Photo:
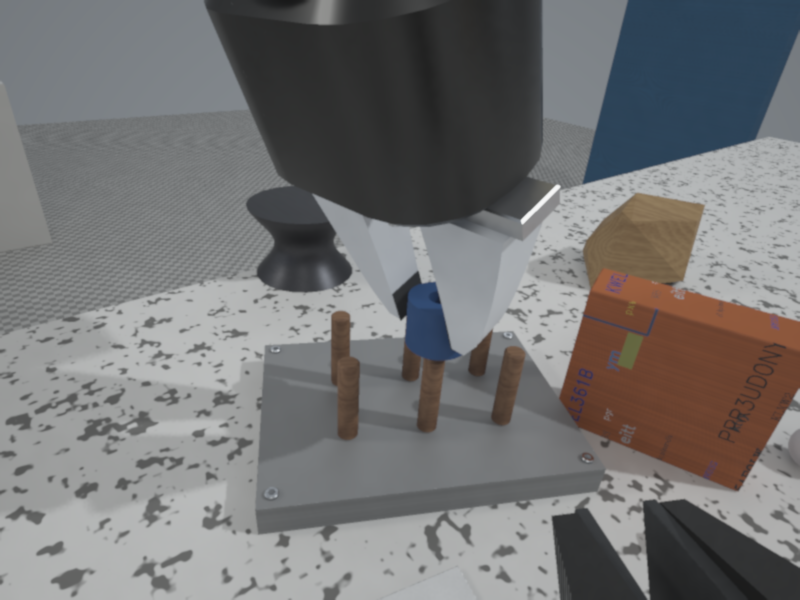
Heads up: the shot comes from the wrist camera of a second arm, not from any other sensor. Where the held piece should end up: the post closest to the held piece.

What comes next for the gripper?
It's lined up and straight, so guide it straight on.
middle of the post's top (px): (434, 356)
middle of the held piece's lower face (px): (436, 341)
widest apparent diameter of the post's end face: 18 px
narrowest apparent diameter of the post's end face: 10 px
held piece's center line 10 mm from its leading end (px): (439, 319)
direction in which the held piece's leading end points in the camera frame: [-0.06, 0.86, 0.50]
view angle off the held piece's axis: 56°
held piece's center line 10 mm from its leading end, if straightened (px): (439, 319)
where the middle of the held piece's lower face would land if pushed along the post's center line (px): (434, 356)
